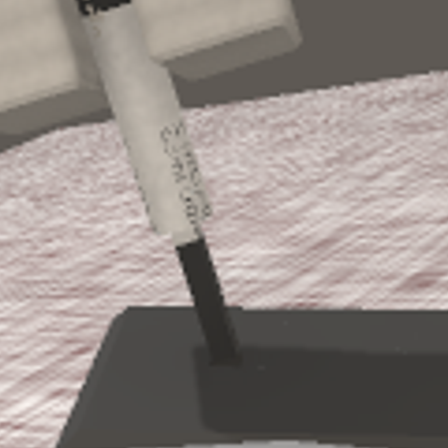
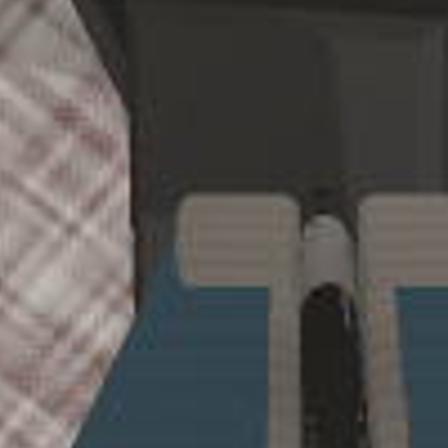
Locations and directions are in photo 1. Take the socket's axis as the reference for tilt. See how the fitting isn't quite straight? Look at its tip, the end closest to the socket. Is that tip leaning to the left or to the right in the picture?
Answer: Right
